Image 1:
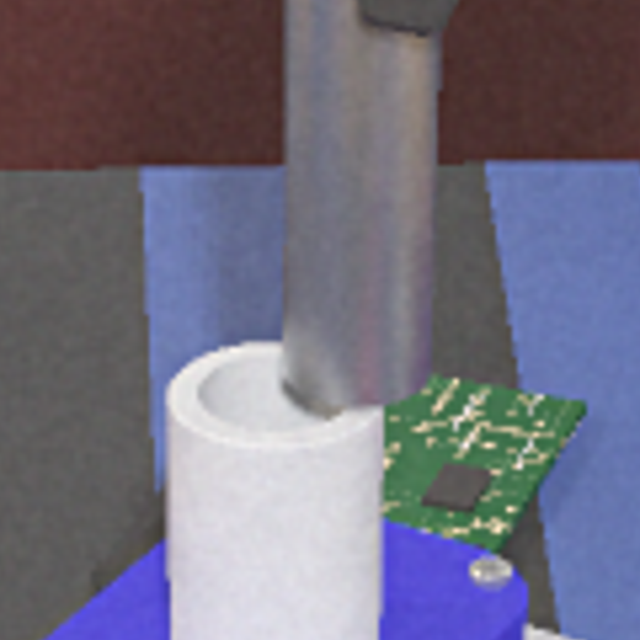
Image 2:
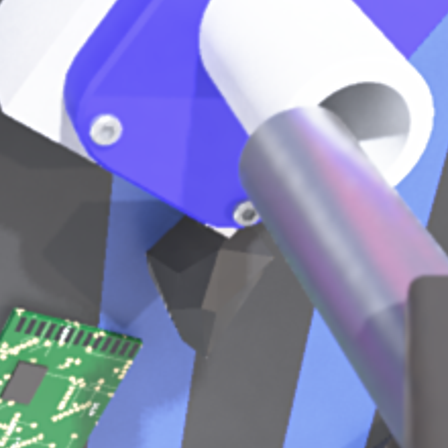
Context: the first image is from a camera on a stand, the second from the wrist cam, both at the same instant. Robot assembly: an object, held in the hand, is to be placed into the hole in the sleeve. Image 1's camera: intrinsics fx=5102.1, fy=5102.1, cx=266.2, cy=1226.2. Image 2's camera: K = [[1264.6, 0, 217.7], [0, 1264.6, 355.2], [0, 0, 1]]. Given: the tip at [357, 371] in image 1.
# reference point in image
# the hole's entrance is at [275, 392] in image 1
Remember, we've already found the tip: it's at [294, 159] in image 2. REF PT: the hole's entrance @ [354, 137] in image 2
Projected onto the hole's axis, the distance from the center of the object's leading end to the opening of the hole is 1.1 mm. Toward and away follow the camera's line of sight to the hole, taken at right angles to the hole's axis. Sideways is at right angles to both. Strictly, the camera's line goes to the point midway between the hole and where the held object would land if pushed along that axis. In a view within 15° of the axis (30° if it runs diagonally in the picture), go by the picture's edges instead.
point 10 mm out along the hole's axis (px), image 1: [276, 299]
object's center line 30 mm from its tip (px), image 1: [361, 83]
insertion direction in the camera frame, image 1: [0.00, 0.79, 0.62]
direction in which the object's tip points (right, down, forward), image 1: [0.00, 0.79, 0.62]
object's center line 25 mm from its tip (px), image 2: [378, 280]
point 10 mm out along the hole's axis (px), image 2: [388, 180]
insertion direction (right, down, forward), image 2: [-0.31, -0.62, 0.72]
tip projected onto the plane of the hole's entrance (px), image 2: [291, 154]
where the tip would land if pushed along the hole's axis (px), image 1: [357, 381]
